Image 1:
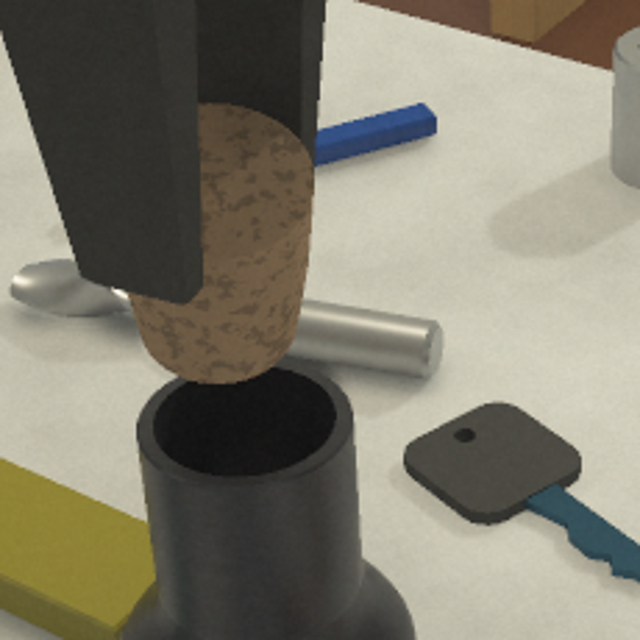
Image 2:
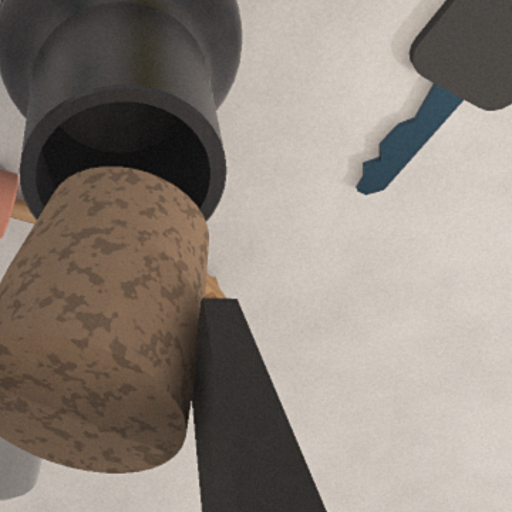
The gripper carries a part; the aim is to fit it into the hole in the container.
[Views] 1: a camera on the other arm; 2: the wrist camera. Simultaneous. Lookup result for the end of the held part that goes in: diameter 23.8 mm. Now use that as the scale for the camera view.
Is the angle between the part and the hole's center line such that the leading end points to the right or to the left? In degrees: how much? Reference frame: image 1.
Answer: Left, 2°
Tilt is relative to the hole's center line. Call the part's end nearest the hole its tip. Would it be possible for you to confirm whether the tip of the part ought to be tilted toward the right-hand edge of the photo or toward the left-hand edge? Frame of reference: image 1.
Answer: It ought to be tilted toward the right-hand edge.
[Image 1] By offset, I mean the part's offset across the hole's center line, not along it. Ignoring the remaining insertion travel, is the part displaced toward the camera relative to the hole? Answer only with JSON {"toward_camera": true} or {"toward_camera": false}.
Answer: {"toward_camera": false}
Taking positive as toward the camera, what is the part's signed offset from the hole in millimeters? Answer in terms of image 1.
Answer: -2 mm
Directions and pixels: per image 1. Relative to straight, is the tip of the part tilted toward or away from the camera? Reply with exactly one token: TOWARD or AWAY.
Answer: AWAY
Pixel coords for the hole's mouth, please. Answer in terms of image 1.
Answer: x=244, y=419
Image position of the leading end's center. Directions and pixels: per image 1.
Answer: x=218, y=320
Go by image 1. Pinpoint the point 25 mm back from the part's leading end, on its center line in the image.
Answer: x=210, y=192
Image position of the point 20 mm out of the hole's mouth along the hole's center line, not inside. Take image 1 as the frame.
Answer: x=232, y=296
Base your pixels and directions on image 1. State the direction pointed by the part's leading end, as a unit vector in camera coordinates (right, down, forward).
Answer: [-0.07, 0.57, 0.82]
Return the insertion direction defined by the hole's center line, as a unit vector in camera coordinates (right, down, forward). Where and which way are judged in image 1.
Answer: [0.01, 0.79, 0.62]
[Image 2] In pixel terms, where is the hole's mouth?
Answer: x=122, y=179
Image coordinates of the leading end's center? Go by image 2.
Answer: x=127, y=228
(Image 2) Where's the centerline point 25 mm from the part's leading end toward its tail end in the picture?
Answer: x=74, y=391
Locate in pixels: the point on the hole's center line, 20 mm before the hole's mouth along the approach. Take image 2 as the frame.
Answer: x=125, y=267
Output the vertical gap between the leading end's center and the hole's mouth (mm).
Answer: 15 mm
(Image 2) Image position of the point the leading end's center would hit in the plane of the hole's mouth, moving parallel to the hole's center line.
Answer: x=125, y=163
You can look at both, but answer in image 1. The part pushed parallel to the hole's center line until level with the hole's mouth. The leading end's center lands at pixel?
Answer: x=228, y=413
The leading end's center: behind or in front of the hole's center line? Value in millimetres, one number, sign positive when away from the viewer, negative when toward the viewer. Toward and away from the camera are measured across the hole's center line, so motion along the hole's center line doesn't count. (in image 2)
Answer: -3
